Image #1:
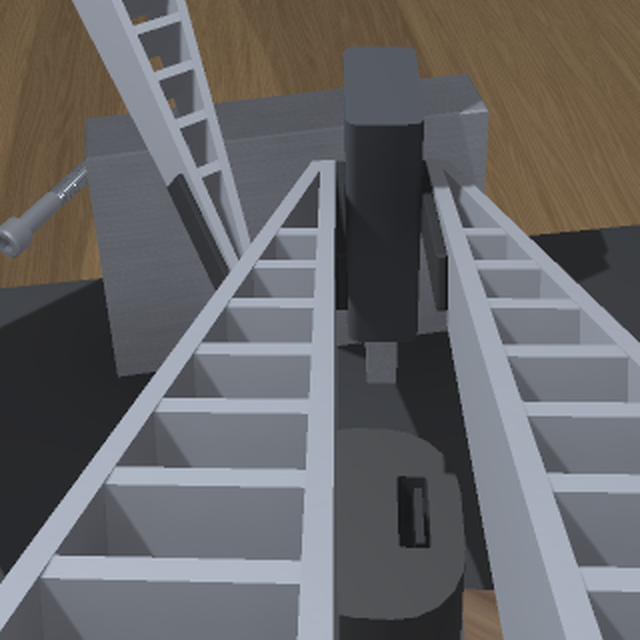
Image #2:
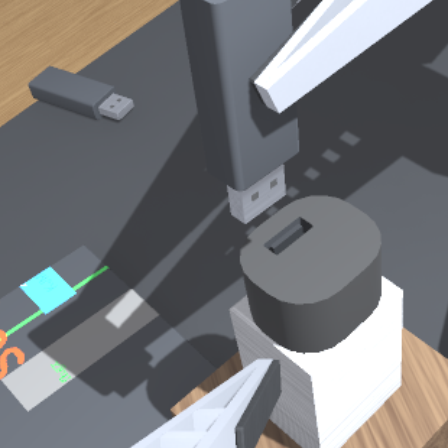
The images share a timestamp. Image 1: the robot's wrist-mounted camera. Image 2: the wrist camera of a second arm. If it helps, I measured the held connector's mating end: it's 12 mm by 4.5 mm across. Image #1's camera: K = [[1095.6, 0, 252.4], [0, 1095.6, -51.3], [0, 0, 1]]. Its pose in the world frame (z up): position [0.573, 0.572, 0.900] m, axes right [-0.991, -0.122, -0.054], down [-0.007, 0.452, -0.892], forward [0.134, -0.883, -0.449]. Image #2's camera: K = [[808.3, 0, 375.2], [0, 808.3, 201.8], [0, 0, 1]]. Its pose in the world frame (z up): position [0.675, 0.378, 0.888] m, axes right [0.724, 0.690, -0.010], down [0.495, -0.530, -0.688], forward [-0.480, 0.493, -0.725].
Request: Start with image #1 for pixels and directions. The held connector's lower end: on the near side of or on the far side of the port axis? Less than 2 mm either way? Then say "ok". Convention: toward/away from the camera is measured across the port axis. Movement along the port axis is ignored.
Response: Far side
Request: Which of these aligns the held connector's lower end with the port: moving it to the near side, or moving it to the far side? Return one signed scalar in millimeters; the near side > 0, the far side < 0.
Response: 11
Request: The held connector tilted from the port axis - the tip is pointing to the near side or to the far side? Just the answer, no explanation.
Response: Far side
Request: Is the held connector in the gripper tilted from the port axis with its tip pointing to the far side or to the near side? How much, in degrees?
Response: 3° to the far side
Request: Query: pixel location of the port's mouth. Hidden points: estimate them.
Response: (413, 511)
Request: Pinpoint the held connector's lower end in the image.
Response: (379, 352)
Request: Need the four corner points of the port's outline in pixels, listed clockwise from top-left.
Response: (396, 476), (427, 477), (431, 548), (398, 547)
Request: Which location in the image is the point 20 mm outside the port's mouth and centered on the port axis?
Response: (414, 423)
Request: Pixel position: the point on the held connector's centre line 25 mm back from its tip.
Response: (380, 236)
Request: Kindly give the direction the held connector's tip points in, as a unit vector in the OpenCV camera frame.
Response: [0.05, 0.87, 0.50]
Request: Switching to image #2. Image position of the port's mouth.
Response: (288, 235)
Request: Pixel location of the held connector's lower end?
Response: (258, 204)
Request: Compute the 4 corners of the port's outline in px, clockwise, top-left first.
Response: (262, 245), (299, 216), (314, 226), (276, 255)
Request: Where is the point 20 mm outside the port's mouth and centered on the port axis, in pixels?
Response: (280, 176)
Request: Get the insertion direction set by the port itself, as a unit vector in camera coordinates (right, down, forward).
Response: [0.01, 0.69, 0.73]
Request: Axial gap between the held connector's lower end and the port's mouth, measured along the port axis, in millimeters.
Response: 23 mm
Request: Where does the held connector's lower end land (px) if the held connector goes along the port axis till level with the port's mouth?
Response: (270, 272)
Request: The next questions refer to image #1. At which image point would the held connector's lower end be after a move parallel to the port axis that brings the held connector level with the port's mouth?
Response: (380, 451)
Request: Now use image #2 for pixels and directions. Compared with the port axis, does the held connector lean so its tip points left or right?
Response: Left
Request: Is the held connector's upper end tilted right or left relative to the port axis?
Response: Right
